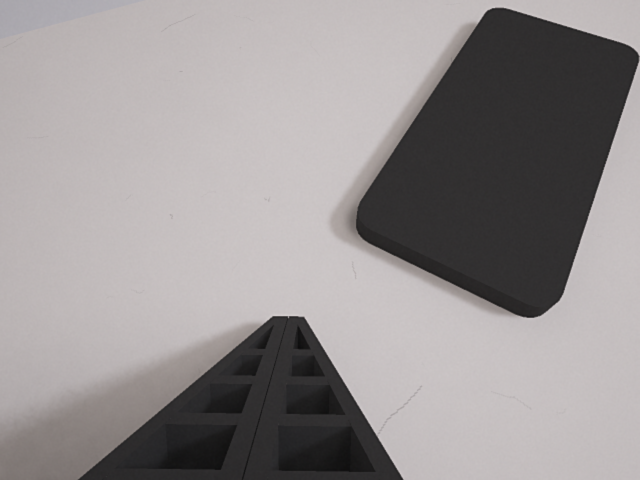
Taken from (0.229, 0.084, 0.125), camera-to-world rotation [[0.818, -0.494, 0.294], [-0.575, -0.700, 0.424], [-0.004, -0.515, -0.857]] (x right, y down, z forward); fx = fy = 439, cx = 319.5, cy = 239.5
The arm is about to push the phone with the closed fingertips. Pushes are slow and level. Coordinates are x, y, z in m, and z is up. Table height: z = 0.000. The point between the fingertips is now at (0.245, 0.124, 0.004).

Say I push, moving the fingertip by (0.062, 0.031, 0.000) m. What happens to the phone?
It slides, and turns clockwise by about 10° (seen from above).

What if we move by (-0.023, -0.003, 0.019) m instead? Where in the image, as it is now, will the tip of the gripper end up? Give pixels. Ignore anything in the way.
(205, 371)
